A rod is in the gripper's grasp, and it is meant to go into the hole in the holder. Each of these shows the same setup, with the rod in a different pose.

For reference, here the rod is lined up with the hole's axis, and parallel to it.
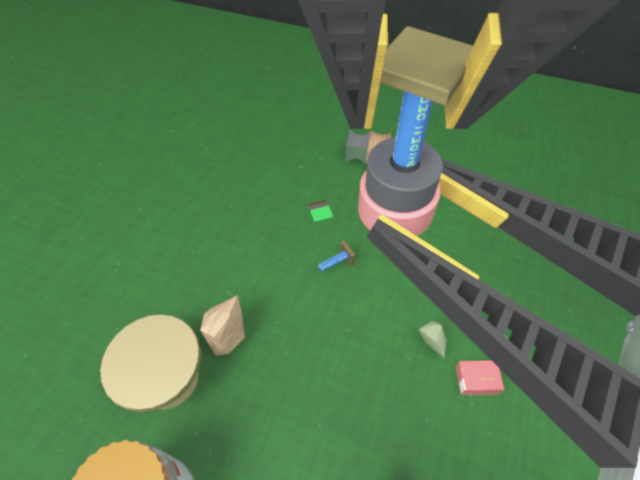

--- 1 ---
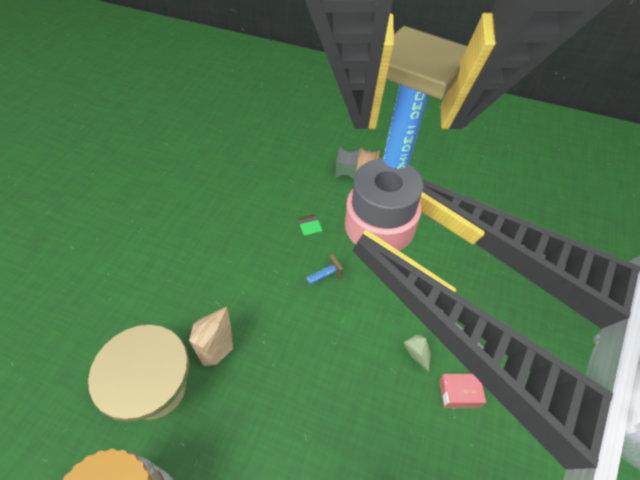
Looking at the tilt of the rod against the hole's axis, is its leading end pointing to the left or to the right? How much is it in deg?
1.7° left
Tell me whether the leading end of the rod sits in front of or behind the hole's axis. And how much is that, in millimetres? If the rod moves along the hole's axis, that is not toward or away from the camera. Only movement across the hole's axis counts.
3.5 mm in front
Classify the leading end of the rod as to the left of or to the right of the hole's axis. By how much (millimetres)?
1.0 mm right
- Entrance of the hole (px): [388, 181]

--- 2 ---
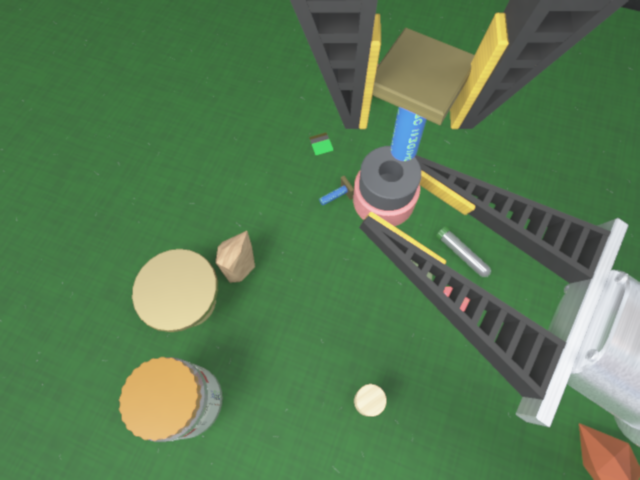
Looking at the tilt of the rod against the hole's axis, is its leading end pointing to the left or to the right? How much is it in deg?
1.1° right
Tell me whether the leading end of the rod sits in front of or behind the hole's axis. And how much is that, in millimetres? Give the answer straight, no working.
9.5 mm in front
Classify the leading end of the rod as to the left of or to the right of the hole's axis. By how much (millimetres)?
2.2 mm right
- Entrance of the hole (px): [391, 171]

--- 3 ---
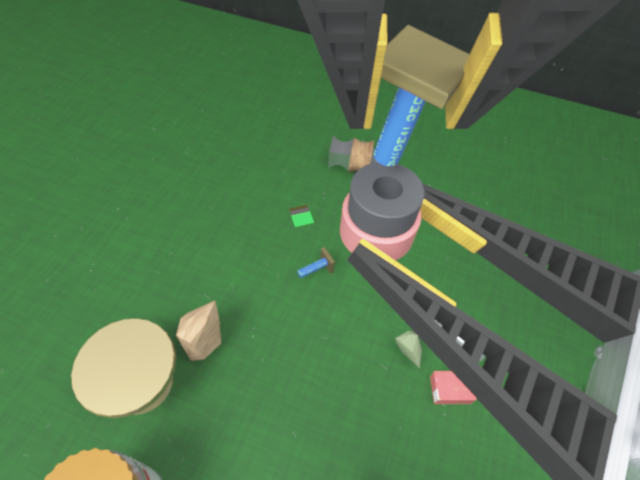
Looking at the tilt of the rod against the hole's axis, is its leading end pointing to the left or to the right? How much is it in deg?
6.9° left
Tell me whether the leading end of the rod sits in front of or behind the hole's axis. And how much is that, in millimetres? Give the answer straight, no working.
5.5 mm behind
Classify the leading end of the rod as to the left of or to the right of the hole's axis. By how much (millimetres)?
2.6 mm left
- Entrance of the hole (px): [387, 187]

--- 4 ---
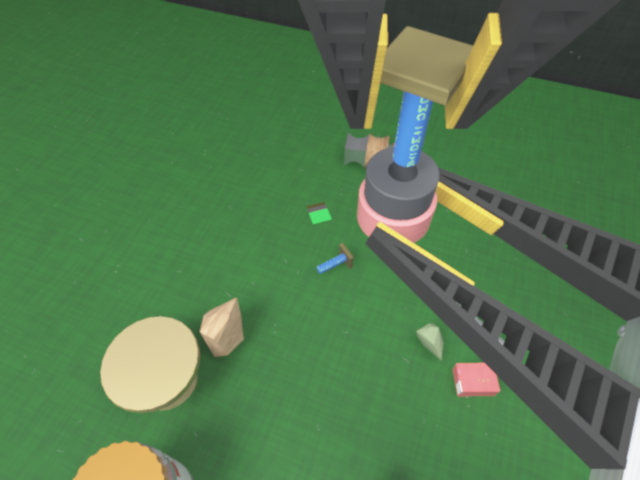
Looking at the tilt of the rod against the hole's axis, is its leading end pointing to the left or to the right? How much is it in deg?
0.3° right
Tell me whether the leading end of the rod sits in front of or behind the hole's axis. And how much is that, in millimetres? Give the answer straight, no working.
0.3 mm in front
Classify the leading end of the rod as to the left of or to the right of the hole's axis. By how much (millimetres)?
0.1 mm right
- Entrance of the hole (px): [402, 170]

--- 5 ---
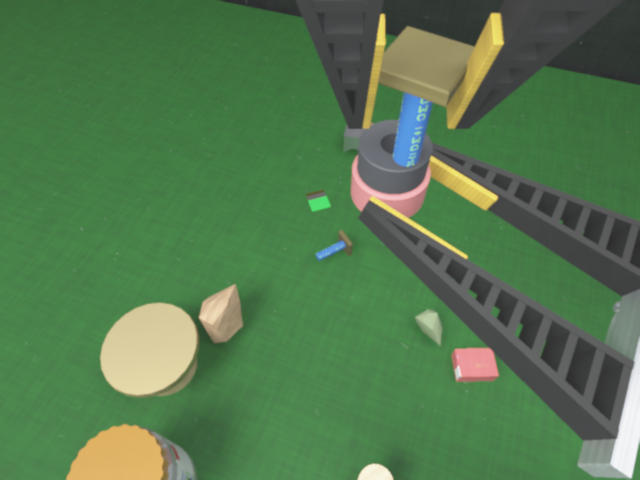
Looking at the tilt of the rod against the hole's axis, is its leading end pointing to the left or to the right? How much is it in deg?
0.0°
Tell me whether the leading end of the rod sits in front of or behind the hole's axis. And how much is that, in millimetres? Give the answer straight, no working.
5.4 mm in front
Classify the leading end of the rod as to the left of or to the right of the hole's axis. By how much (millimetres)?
3.8 mm right
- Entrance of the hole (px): [395, 143]

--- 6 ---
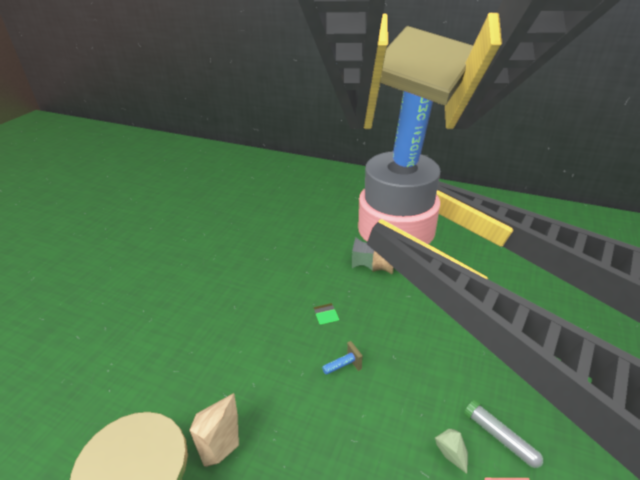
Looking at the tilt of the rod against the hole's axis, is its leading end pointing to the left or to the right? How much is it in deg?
3.8° left
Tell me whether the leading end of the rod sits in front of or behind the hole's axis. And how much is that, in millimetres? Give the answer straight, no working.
1.5 mm in front
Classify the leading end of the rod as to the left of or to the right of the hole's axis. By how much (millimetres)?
0.7 mm right
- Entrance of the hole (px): [402, 167]

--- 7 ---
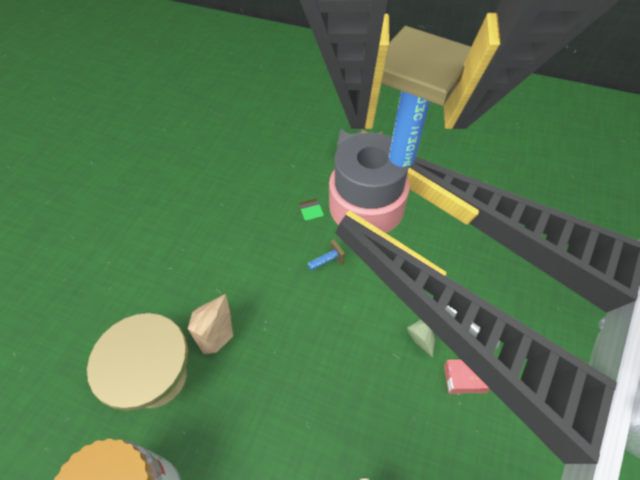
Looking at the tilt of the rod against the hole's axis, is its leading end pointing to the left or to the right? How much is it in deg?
1.1° left
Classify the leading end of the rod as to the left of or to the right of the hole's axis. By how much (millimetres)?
8.8 mm right
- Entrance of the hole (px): [372, 157]
